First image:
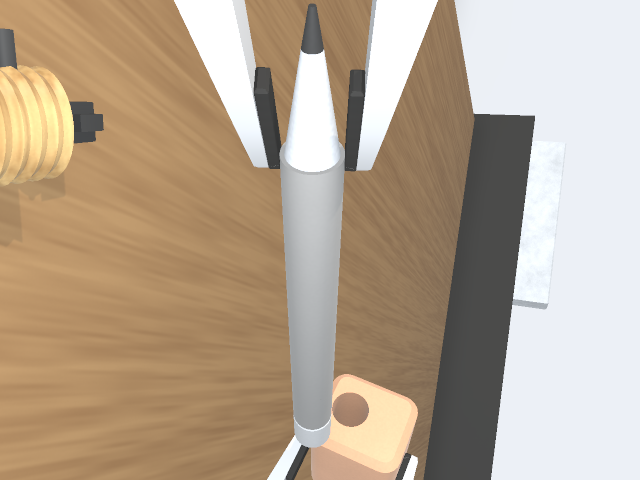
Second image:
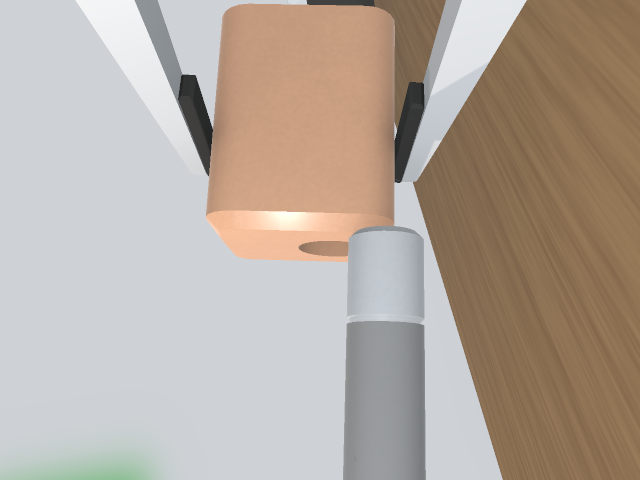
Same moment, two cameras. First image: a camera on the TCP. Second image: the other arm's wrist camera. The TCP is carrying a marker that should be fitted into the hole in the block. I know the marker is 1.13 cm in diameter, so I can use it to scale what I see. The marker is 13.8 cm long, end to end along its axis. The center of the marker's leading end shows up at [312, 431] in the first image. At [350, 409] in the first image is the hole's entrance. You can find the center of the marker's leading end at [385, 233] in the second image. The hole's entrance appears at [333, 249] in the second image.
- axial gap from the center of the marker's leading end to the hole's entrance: 0.0002 m
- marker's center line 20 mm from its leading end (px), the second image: [384, 368]
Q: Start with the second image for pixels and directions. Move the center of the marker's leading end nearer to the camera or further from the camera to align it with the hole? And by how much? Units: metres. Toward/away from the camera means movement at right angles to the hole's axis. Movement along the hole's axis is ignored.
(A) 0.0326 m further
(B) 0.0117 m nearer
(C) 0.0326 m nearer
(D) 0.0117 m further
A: D
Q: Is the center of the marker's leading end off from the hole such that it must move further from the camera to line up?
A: yes
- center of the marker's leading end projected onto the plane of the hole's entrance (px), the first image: [312, 431]
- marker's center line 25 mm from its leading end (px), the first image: [312, 393]
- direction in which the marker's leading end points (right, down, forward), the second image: [0.03, -0.97, 0.24]
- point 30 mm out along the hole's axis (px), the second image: [327, 431]
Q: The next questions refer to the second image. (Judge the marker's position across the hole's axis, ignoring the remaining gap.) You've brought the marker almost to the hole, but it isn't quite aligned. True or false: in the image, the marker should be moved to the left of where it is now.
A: True
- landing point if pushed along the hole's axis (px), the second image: [385, 232]
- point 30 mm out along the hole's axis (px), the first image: [355, 361]
